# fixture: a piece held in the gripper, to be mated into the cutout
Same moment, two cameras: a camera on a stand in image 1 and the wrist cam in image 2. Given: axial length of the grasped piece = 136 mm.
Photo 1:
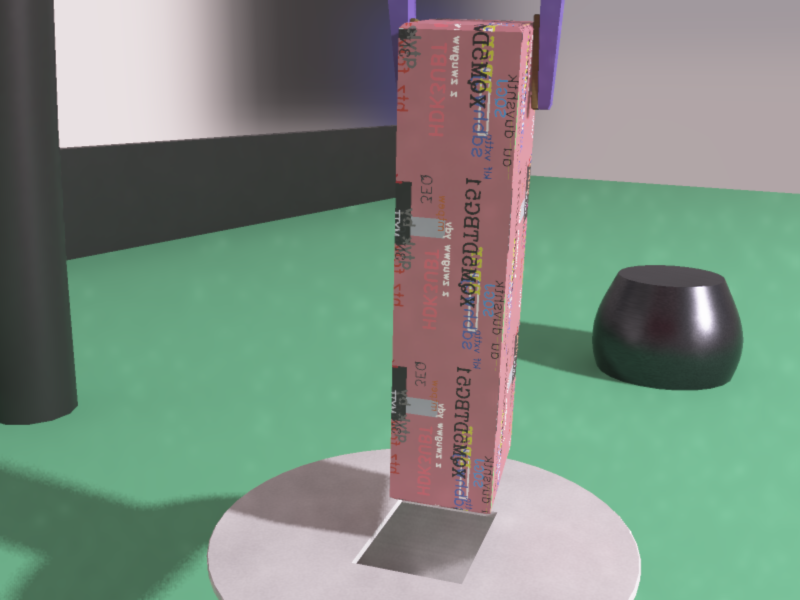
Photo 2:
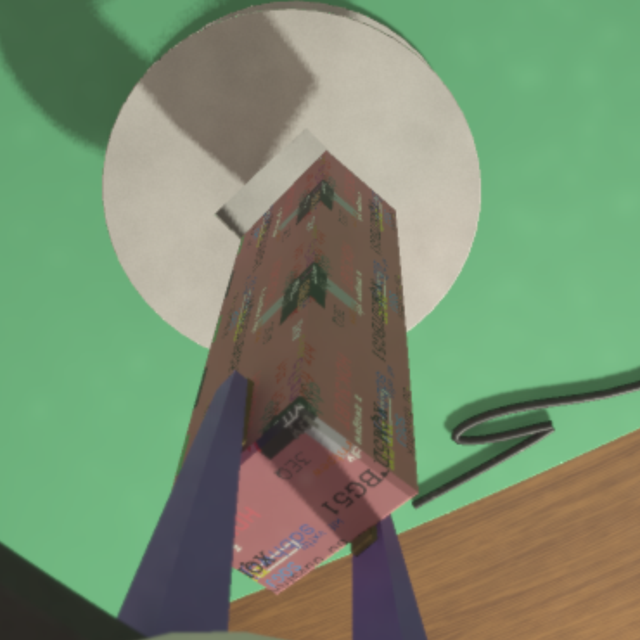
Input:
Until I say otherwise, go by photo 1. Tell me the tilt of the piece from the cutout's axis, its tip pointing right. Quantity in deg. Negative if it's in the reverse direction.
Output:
-1
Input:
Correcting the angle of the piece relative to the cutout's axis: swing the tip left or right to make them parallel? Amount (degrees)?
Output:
Right, 1°
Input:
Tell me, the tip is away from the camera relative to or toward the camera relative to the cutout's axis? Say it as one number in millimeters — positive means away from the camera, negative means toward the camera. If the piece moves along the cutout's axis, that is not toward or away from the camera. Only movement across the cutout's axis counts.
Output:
4.8
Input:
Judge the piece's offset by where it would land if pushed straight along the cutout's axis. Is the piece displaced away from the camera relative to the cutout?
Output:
Yes
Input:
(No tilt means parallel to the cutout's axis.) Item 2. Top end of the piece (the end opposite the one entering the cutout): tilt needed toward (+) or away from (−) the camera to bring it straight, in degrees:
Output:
-6°
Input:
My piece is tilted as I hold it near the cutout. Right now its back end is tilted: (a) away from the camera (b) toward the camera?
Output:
b
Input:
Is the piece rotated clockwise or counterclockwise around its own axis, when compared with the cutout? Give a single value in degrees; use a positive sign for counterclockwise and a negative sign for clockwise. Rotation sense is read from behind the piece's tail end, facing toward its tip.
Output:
4
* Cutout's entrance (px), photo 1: [428, 536]
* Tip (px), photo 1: [453, 472]
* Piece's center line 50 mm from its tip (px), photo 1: [460, 325]
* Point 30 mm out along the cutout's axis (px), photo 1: [430, 448]
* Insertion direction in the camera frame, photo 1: [-0.01, 0.97, 0.24]
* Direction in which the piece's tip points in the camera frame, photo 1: [-0.02, 0.94, 0.34]
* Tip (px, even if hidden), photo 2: [317, 221]
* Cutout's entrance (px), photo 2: [293, 205]
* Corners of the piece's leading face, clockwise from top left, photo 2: [326, 153], [390, 208], [309, 285], [247, 235]
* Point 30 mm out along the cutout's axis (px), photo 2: [289, 233]
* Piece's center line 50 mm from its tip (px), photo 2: [309, 295]
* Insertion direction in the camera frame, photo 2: [0.02, -0.53, 0.85]
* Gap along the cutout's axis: 19.7 mm
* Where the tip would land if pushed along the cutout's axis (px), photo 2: [318, 204]
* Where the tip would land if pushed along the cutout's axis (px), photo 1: [452, 529]
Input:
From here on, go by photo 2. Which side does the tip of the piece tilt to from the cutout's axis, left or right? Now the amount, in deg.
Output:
Right, 1°
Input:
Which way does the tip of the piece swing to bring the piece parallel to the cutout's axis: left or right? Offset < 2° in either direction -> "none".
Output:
none
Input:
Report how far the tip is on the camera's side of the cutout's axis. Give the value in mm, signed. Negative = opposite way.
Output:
1.2
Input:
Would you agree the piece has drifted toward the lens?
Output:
Yes
